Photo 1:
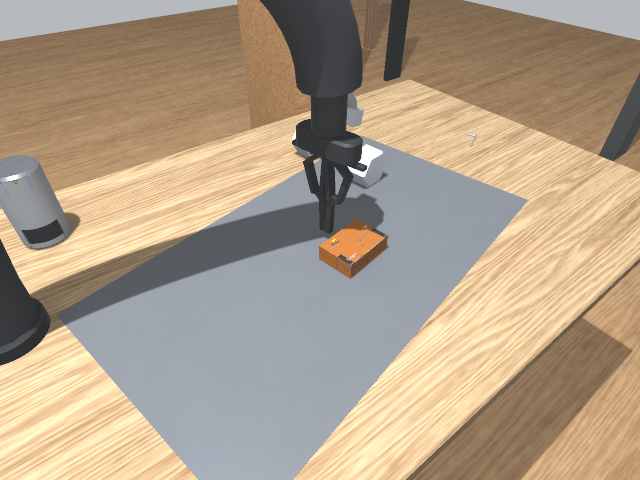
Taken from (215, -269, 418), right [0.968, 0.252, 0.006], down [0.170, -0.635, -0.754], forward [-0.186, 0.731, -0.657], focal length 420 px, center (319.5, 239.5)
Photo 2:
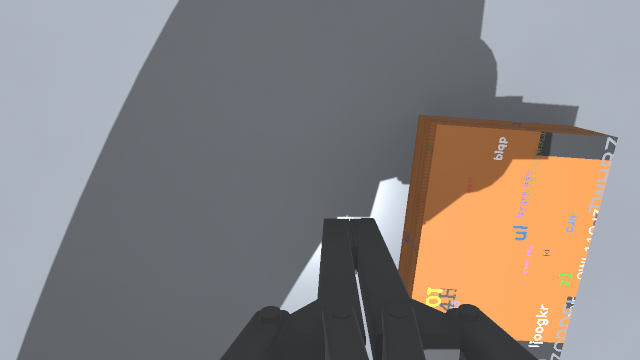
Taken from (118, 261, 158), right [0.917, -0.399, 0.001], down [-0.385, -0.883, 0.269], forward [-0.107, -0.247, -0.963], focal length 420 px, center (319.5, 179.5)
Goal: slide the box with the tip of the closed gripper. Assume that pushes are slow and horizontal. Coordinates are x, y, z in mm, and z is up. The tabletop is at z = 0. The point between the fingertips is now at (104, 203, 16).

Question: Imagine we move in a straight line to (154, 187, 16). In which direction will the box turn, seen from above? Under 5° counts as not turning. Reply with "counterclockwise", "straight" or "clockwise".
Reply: clockwise

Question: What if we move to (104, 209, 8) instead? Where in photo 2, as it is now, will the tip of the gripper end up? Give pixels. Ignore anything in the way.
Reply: (341, 210)
